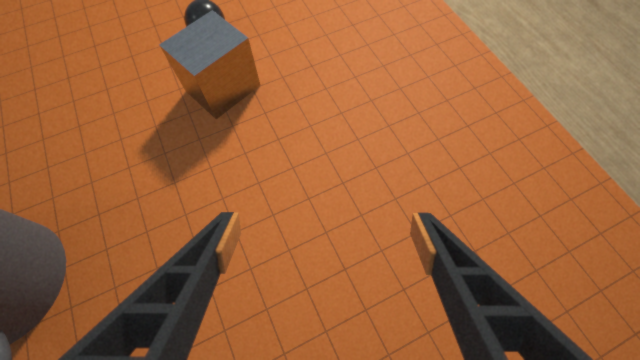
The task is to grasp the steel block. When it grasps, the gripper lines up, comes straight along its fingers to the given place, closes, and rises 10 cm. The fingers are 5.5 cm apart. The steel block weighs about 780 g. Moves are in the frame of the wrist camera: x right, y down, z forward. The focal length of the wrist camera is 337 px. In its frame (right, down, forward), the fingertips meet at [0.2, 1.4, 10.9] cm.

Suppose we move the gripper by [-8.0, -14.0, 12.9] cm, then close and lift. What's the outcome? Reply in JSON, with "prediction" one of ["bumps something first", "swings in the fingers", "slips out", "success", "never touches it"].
{"prediction": "never touches it"}

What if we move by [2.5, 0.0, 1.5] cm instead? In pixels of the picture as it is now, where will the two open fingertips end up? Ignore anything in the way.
[318, 217] and [468, 217]

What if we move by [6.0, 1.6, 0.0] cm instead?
[426, 271] and [598, 272]

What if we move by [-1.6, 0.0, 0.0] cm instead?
[190, 222] and [360, 223]

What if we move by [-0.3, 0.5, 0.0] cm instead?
[231, 236] and [401, 237]
